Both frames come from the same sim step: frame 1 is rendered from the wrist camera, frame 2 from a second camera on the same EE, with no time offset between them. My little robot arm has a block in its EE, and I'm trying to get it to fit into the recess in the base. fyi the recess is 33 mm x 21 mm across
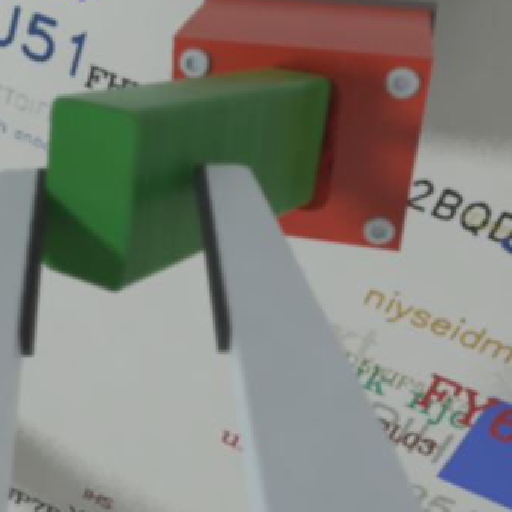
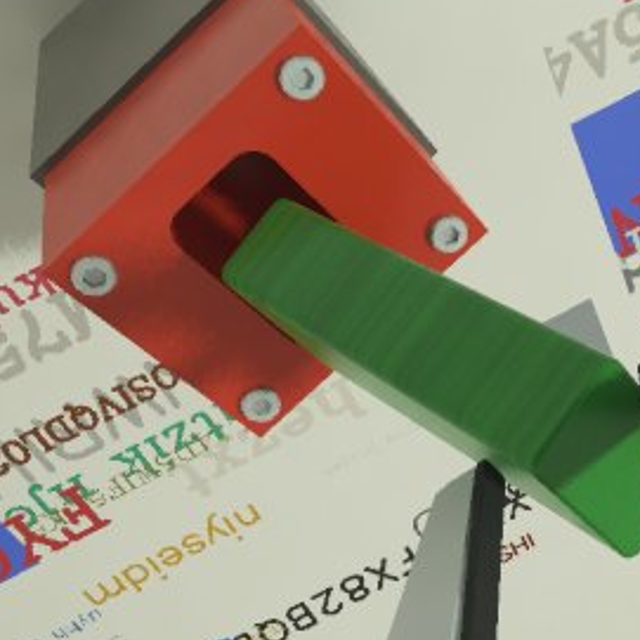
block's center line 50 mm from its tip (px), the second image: (496, 394)
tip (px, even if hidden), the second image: (306, 285)
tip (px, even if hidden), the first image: (286, 135)
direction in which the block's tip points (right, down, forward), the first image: [0.57, -0.18, 0.80]
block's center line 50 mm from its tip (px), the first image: (169, 169)
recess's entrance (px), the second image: (280, 253)
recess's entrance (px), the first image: (288, 143)
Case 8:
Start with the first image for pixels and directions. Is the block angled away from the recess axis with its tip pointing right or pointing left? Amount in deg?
right, 20.3°
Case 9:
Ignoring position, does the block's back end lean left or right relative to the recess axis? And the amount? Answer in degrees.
left, 20.3°
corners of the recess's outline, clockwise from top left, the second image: (157, 229), (253, 139), (392, 274), (305, 354)
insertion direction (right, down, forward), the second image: [-0.35, -0.53, 0.77]
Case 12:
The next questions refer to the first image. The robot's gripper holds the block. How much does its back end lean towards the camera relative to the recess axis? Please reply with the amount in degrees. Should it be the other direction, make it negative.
+7.6
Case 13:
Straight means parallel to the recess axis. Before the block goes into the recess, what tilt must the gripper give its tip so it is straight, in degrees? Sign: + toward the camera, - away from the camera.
+7.6°
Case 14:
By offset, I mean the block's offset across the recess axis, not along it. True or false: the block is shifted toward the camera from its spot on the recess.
True
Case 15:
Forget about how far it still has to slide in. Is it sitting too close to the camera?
Yes
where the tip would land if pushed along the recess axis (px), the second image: (300, 270)
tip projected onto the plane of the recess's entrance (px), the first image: (290, 125)
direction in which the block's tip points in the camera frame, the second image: [-0.67, -0.39, 0.63]
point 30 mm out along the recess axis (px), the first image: (270, 198)
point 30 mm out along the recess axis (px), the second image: (311, 334)
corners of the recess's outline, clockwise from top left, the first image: (248, 70), (344, 79), (327, 213), (238, 201)
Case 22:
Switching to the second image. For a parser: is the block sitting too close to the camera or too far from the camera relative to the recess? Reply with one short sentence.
It is too far from the camera.
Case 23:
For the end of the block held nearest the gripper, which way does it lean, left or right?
right
